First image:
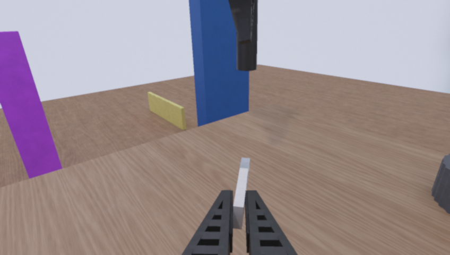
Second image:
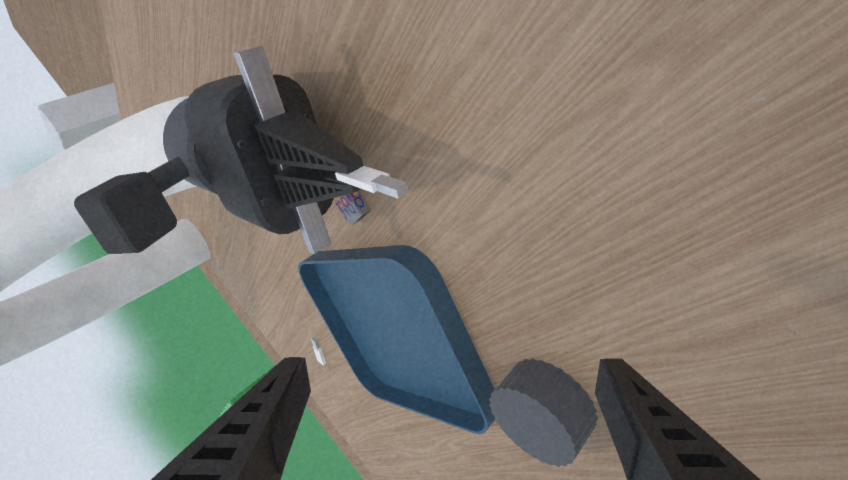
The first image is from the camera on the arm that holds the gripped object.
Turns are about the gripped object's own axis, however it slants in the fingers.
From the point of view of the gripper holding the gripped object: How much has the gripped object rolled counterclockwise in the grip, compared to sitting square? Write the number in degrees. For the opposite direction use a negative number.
-3
